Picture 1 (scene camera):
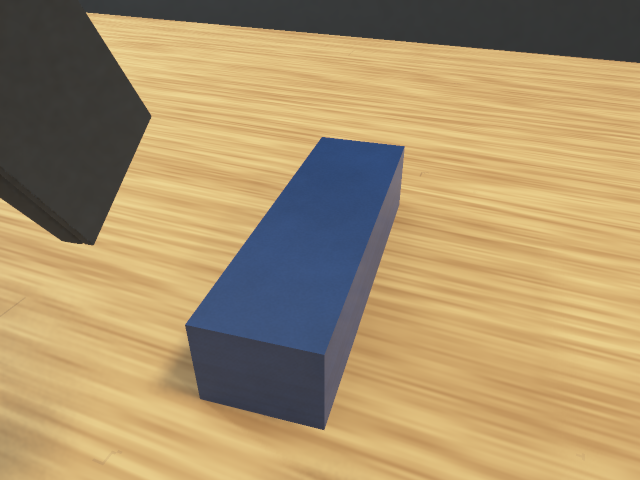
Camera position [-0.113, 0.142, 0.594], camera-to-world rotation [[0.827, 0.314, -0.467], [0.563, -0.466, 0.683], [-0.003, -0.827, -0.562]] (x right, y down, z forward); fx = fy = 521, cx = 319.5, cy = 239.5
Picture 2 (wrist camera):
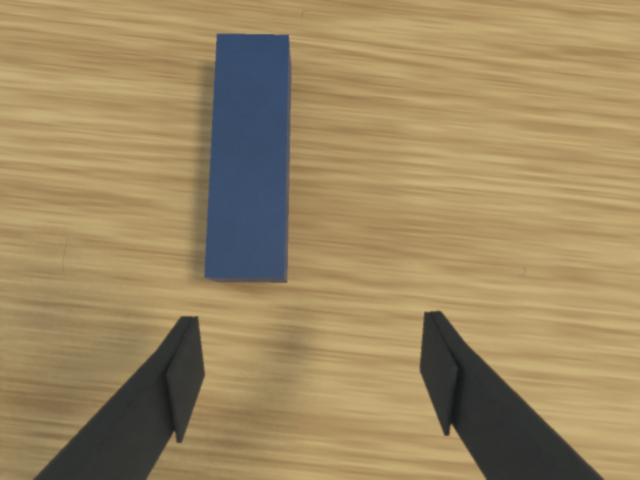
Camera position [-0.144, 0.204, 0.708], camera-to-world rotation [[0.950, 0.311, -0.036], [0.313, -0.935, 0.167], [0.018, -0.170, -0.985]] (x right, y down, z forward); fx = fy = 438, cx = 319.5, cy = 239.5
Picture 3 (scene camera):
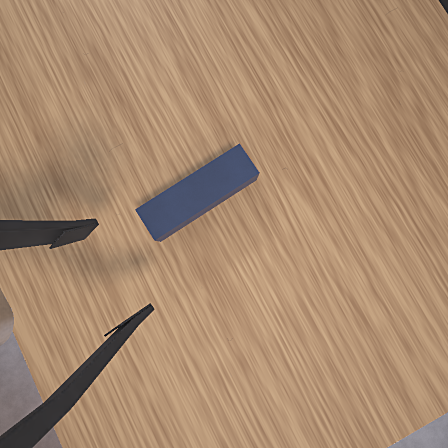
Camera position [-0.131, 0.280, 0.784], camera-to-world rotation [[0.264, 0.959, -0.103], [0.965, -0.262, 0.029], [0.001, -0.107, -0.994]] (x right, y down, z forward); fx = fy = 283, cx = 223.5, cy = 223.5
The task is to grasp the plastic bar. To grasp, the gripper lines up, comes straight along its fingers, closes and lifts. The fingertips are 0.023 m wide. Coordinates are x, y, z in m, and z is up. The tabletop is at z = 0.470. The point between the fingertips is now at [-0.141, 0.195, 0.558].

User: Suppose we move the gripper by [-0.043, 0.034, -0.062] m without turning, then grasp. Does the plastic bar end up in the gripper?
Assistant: Yes.

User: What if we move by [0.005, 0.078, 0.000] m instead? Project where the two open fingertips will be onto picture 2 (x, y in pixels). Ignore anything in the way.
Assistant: [293, 139] and [493, 137]

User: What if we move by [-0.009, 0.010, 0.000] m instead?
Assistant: [187, 308] and [403, 304]

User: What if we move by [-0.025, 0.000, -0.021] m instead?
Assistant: [153, 320] and [344, 316]

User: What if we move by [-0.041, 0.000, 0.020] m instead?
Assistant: [53, 305] and [305, 300]

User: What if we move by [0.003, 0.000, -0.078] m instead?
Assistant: [246, 337] and [389, 334]

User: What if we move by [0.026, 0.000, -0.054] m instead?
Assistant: [286, 356] and [446, 352]

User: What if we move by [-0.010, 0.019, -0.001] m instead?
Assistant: [196, 282] and [409, 277]
